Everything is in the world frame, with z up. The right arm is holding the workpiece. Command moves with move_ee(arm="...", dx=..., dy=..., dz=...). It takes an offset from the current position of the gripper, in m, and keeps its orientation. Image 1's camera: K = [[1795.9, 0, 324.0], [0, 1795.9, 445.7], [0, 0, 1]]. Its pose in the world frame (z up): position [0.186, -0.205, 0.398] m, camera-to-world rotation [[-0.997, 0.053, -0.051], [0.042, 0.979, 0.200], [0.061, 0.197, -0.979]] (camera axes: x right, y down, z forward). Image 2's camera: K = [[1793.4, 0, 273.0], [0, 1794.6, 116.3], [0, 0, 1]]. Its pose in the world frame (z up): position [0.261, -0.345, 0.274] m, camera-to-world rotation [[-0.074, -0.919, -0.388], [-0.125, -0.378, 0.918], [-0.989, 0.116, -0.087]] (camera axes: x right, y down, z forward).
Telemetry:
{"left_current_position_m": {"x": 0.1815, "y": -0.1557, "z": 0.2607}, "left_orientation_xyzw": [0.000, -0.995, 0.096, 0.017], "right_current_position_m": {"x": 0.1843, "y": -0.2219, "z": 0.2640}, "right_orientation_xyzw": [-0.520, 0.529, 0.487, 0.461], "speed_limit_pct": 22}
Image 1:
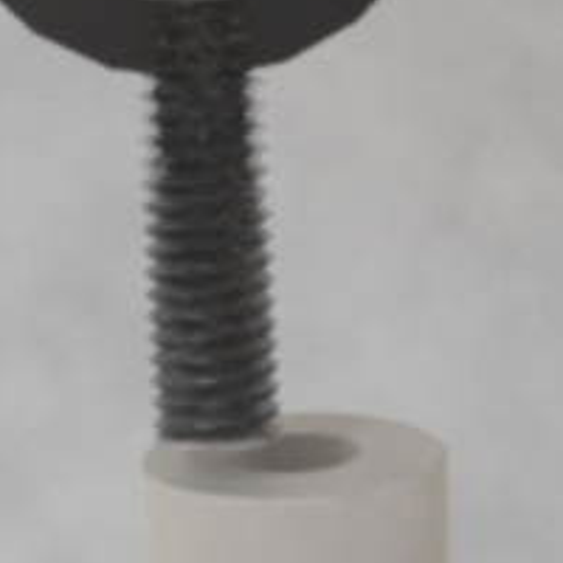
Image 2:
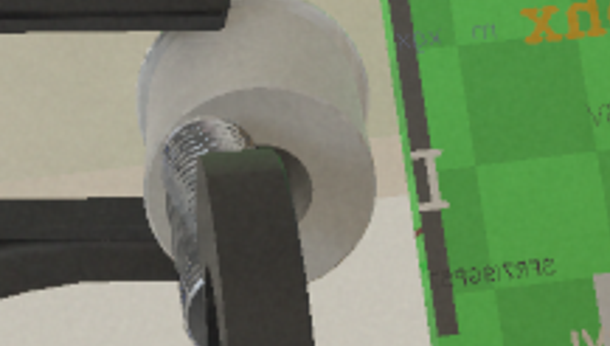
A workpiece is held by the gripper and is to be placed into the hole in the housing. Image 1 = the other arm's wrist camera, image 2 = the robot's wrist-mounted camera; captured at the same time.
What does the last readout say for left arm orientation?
[0.000, -0.995, 0.096, 0.017]
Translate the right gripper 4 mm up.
move_ee(arm="right", dx=0.0000, dy=0.0000, dz=0.0040)
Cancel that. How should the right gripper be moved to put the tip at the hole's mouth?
move_ee(arm="right", dx=-0.0057, dy=0.0023, dz=-0.0052)
